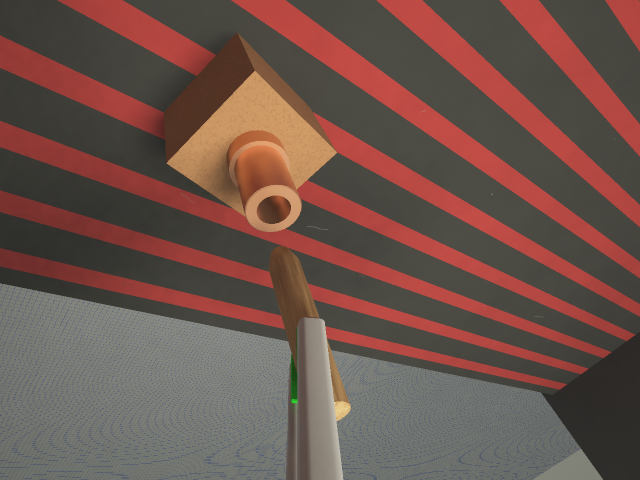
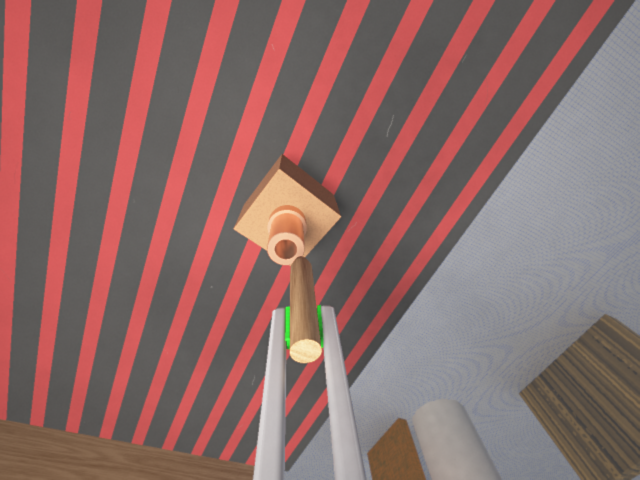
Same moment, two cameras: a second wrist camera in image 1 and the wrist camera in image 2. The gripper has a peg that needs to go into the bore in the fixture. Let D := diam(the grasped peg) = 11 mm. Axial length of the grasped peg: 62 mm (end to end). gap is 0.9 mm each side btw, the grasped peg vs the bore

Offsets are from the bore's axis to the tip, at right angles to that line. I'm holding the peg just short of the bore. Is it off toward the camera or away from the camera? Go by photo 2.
It's off toward the camera.
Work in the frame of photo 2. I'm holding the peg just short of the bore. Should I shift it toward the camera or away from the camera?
I should shift it away from the camera.
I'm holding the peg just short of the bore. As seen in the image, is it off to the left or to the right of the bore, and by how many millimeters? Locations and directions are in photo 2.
To the right, 8 mm
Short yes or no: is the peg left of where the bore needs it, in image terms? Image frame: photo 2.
No
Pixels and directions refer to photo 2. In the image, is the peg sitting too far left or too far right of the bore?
Right
